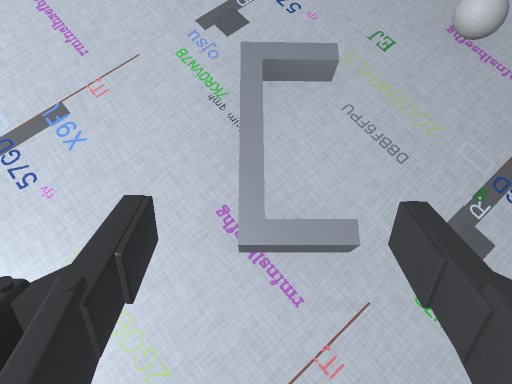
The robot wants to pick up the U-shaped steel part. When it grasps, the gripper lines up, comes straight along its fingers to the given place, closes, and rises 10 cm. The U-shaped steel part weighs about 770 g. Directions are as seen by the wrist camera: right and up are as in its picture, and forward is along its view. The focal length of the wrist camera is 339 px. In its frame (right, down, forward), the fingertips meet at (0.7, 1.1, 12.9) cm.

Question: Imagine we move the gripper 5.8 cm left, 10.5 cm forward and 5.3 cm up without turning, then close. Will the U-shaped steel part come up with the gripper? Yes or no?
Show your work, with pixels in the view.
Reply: Open fingertips: (116, 129) and (247, 132)
Their height above the table: 1.4 cm
Way in: a finger hits the U-shaped steel part at (251, 162).
Answer: No
